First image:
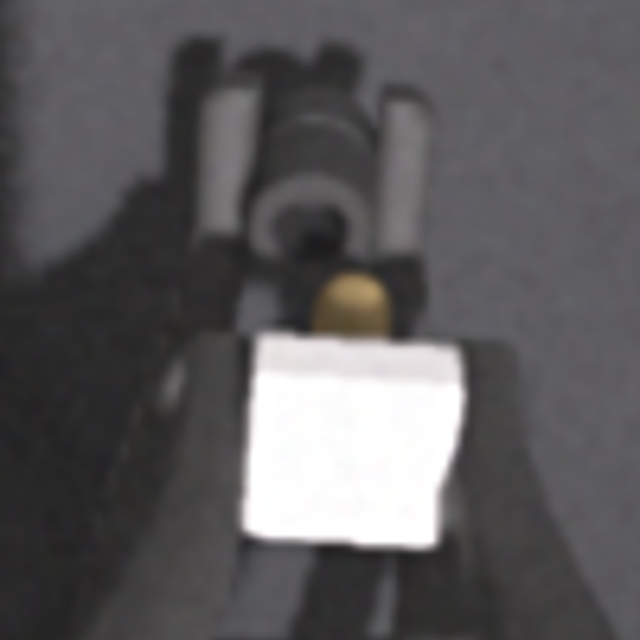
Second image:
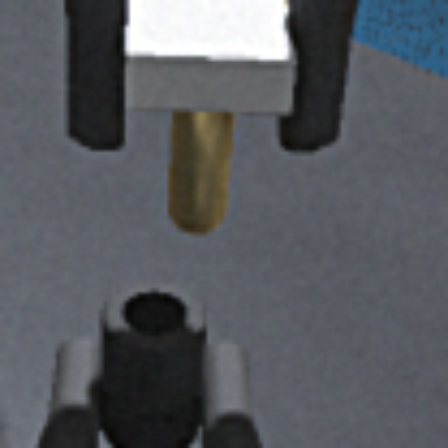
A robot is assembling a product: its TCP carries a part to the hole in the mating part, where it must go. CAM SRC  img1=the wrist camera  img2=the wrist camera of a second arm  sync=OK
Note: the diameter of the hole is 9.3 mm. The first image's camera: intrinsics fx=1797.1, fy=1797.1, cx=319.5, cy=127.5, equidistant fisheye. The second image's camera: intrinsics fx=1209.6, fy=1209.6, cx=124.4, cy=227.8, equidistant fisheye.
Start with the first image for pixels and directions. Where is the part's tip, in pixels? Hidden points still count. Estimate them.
(352, 291)
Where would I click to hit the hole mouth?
(310, 231)
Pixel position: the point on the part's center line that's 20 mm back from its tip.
(351, 398)
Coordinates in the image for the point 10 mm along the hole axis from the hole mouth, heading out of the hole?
(307, 279)
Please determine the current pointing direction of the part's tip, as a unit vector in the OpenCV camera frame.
[0.02, -0.47, 0.88]
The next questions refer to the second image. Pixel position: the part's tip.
(195, 229)
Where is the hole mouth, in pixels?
(154, 312)
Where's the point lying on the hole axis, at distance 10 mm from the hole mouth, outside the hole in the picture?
(157, 256)
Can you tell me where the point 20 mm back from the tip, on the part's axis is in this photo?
(204, 97)
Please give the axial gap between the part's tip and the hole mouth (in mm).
13.8
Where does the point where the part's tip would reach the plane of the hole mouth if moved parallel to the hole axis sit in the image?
(190, 307)
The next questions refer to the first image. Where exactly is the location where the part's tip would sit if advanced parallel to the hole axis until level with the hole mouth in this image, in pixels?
(353, 224)
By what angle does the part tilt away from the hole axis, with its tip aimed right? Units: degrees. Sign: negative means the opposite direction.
0
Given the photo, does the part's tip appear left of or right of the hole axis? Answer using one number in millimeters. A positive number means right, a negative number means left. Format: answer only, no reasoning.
5.0
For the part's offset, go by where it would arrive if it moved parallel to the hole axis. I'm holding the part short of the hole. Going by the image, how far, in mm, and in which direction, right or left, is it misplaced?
5.0 mm, right
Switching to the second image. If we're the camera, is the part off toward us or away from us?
away from us
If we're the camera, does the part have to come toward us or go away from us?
toward us
